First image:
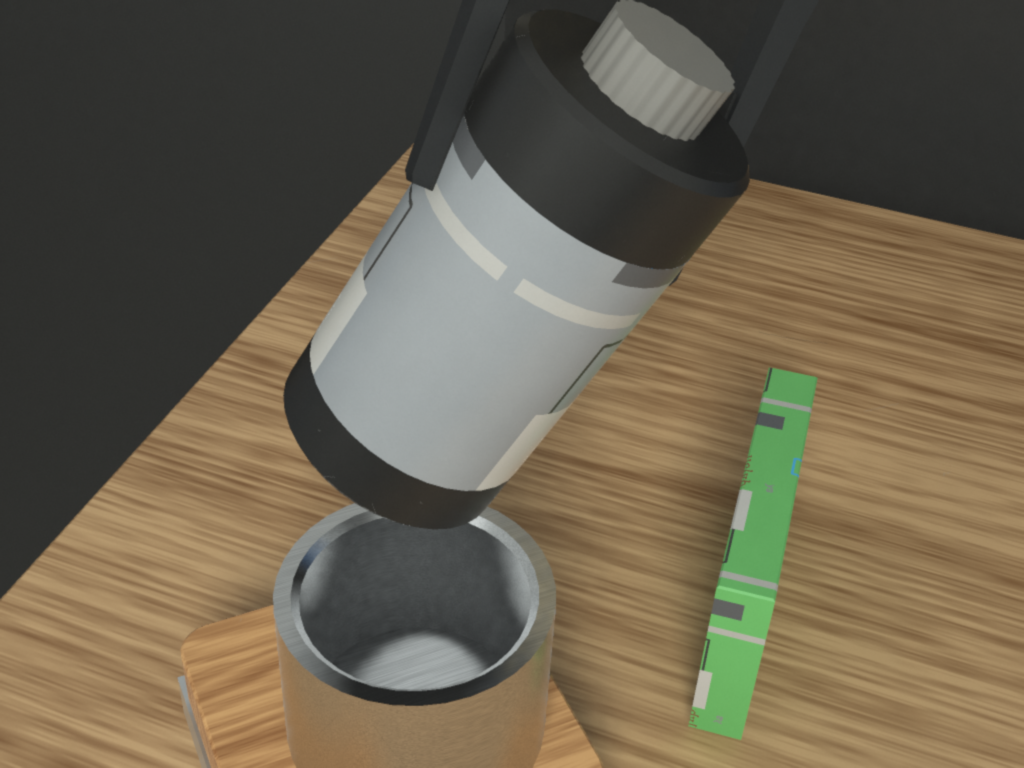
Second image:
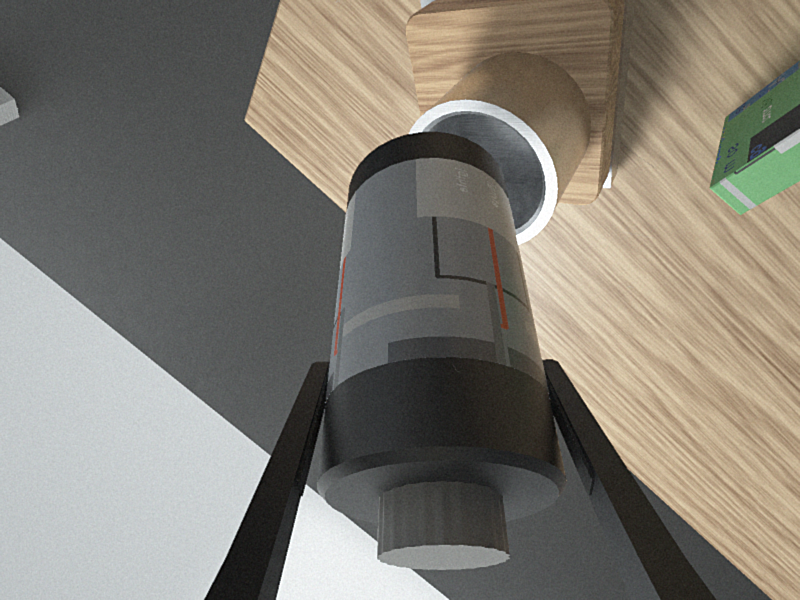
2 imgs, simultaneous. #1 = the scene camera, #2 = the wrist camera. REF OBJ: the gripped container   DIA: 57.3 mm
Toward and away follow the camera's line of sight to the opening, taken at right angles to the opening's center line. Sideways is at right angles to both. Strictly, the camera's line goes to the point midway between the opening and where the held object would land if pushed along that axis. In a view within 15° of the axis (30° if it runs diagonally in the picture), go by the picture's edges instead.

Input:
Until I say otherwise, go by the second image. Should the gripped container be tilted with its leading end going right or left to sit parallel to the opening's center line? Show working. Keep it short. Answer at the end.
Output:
Leading end at (426,197)
50 mm back along its center line: (431,305)
If it were straight, that would be at (352,283)
The difference has a component of 74.9 px right
At about 3.27 px/mm, that's 74.9 / 3.27 = 22.9 mm
Its back end leans asin(22.9 / 50) = 27° that way, so its leading end points left
Final answer: right
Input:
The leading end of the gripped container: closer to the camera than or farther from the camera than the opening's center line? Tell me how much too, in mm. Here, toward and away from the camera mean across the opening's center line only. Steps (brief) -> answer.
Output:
The second image: leading end at (426,197), opening at (474,181)
The first image: leading end at (388,440), opening at (415,590)
Let g be the gap along the axis, d the offset away from the second image's camera, and s the offset to the right in the second image
s ≈ -10.8 mm
In the second image it looks 15.0 mm out along the axis: 0.62 g + 0.78 d + 0.03 s = 15.0
In the first image it looks 35.9 mm out along the axis: 0.67 g - 0.7 d - 0.26 s = 35.9
Solving: g = 38.2 mm, d = -10.7 mm
Final answer: 10.7 mm closer
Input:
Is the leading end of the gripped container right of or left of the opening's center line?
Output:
left
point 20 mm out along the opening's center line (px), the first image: (415,535)
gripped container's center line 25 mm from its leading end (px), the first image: (439,370)
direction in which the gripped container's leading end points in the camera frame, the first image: [-0.52, 0.68, 0.52]
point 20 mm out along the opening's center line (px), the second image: (455,206)
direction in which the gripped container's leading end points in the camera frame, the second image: [0.00, -0.79, 0.61]
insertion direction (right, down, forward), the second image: [0.49, -0.65, 0.58]
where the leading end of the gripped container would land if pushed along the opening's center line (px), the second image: (468,148)
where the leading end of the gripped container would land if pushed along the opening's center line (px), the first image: (390,550)
